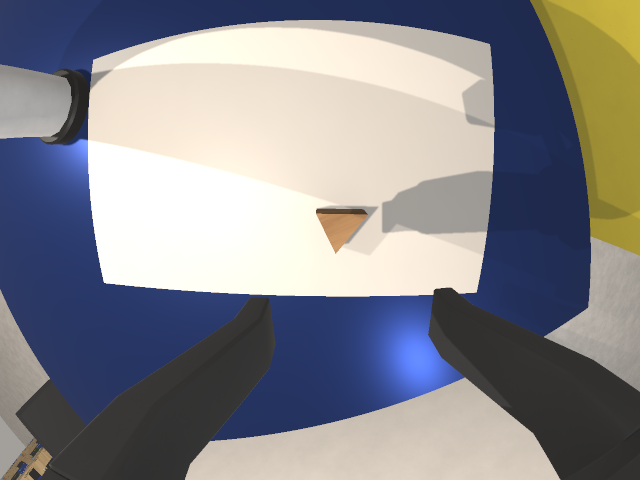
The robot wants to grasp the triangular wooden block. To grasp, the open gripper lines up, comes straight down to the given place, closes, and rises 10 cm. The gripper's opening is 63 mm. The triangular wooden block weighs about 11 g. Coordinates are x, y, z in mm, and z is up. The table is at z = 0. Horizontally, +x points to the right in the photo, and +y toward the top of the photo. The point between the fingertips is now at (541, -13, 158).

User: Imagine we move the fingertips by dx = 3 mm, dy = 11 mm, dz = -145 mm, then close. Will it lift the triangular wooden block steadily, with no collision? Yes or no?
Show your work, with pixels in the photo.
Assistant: Open fingertips: (302, 222) and (376, 219)
Their height above the table: 13 mm
Way in: clear.
The fingers overlap it by 15 mm from their tips.
Width at the pads: 41 mm
Once gripped, the pads press on it head-on.
Weight: about 11 g
Center of mass: (339, 224), 5 mm horizontally from the middle of where it's gripped
The pads can hold that.
Answer: Yes

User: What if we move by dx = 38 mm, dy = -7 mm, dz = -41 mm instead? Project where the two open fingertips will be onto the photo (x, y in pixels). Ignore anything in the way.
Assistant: (357, 293) and (466, 285)

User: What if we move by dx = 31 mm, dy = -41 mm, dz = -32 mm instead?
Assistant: (343, 356) and (450, 345)
